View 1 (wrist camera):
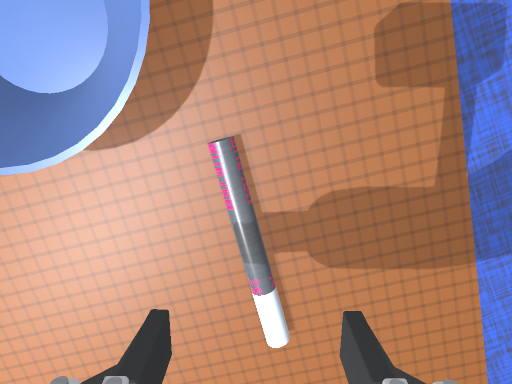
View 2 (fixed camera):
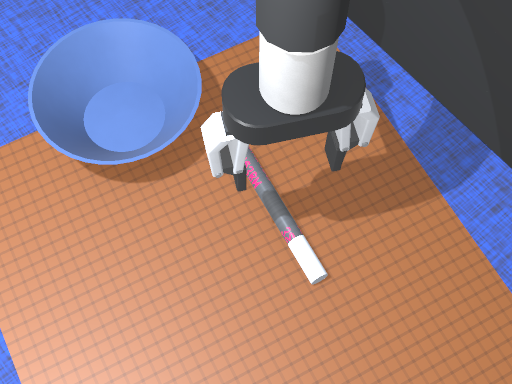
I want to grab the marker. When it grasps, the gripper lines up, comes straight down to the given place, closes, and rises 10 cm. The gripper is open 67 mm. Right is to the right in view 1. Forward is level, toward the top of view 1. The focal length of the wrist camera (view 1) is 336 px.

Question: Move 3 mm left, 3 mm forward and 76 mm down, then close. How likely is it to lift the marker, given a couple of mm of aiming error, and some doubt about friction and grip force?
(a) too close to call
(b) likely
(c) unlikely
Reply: c

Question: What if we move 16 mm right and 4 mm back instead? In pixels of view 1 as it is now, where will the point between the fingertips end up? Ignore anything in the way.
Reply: (295, 341)

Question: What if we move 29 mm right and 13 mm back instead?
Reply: (327, 361)

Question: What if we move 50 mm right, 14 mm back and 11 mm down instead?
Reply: (371, 346)

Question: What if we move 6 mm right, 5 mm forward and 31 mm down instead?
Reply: (268, 282)

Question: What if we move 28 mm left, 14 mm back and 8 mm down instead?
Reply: (189, 349)

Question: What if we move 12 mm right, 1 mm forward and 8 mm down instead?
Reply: (284, 318)
